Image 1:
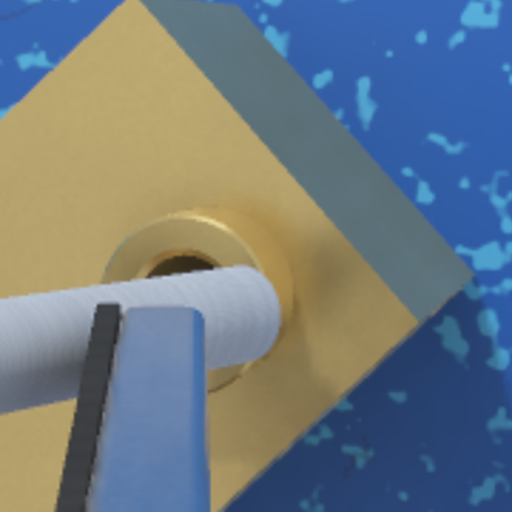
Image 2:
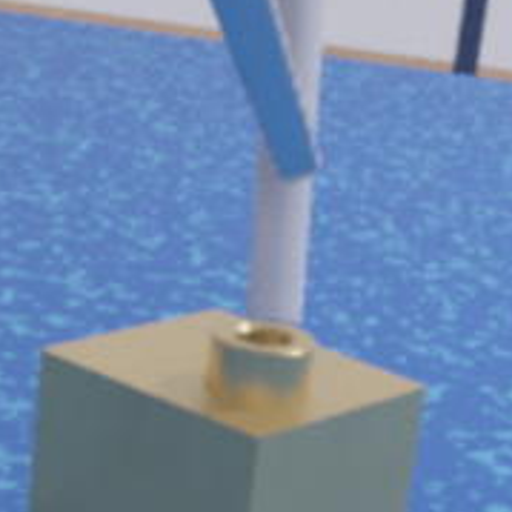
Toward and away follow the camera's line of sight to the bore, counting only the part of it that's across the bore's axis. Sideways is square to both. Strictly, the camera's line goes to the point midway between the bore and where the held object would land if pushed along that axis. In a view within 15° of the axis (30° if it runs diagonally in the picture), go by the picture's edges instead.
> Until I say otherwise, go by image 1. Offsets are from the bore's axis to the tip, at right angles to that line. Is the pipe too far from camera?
No
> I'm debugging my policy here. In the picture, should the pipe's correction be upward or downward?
Upward
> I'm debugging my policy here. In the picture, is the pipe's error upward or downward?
Downward
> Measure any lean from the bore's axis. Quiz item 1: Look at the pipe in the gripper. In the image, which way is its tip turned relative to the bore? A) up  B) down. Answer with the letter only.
B
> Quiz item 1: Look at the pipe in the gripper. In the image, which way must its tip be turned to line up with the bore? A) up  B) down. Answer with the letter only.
A
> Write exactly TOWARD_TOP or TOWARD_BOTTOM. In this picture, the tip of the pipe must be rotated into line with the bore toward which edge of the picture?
TOWARD_TOP
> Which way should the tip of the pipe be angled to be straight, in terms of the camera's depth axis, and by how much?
Away from the camera, 19°
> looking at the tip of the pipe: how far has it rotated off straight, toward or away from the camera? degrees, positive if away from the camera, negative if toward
-19°
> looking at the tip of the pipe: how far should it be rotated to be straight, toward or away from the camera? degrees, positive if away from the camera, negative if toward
+19°
